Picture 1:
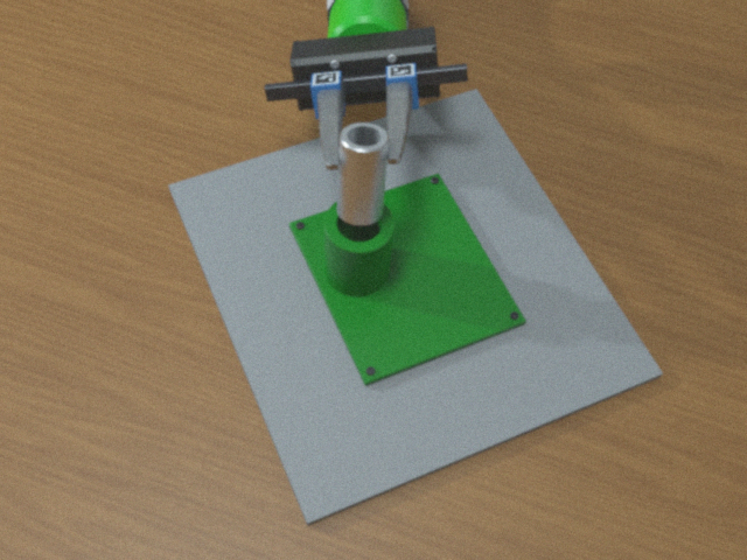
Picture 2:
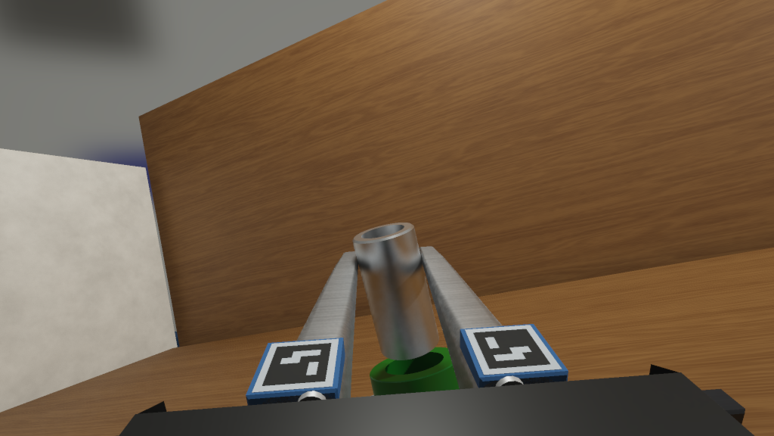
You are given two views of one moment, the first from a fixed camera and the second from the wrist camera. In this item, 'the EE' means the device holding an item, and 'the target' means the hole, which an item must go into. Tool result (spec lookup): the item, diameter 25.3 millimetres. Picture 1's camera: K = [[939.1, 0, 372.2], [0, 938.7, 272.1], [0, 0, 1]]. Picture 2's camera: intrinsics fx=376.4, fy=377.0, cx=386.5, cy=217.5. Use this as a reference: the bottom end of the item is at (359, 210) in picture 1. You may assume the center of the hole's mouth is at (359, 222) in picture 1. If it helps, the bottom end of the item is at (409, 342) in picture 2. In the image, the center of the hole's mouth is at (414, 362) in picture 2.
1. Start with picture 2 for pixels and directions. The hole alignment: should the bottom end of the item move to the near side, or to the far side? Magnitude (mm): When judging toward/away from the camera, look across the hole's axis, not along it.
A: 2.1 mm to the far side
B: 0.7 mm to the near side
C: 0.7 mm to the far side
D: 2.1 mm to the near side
A

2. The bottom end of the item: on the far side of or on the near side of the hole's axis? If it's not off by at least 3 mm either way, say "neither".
neither

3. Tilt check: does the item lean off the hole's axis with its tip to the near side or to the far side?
far side

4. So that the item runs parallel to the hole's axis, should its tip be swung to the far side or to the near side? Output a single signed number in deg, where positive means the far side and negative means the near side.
-15
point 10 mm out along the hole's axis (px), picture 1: (360, 212)
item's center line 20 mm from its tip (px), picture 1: (361, 181)
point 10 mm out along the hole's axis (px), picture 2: (408, 339)
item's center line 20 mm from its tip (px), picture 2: (399, 299)
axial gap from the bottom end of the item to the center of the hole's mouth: 9.1 mm
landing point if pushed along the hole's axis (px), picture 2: (414, 364)
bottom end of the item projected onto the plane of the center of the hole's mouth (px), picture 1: (359, 219)

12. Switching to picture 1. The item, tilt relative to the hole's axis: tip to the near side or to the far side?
near side

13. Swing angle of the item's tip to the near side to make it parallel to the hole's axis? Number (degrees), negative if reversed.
-15

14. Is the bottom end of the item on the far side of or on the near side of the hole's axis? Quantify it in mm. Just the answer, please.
2.1 mm to the far side

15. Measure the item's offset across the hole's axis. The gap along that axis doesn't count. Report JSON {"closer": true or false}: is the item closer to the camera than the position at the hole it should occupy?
{"closer": false}
